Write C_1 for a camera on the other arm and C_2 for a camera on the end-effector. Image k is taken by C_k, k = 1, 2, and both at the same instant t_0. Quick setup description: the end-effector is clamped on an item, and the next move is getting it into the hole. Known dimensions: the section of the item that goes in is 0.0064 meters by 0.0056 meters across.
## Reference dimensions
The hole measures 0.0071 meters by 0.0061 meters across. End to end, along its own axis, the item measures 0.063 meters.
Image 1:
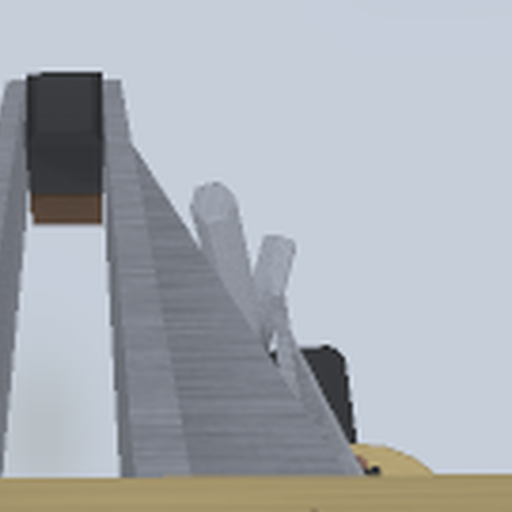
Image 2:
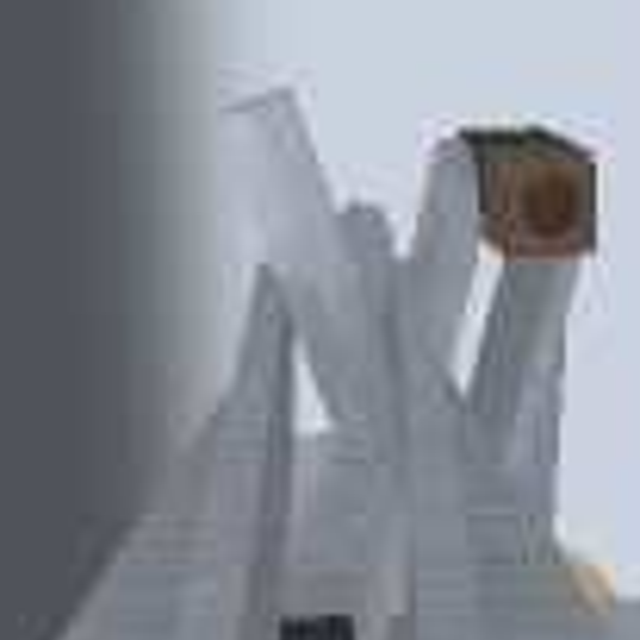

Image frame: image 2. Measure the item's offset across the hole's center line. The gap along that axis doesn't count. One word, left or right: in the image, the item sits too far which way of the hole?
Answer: left
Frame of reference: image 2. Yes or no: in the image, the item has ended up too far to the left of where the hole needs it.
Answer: Yes
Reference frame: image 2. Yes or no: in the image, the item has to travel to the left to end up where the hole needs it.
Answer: No
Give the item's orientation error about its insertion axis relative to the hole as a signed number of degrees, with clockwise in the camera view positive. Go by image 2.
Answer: -19°
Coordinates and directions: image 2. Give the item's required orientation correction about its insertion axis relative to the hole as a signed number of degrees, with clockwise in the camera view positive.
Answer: 19°
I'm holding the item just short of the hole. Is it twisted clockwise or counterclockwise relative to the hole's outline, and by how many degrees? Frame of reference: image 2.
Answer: Counterclockwise, 19 degrees.
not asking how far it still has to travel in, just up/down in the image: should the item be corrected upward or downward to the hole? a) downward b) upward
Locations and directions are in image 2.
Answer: b
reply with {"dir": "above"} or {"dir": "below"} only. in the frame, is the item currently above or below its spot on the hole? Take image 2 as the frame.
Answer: {"dir": "below"}
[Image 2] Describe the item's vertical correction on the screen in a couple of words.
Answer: Move it up
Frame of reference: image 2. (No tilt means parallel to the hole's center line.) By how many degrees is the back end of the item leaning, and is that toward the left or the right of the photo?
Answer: 10°, toward the left.
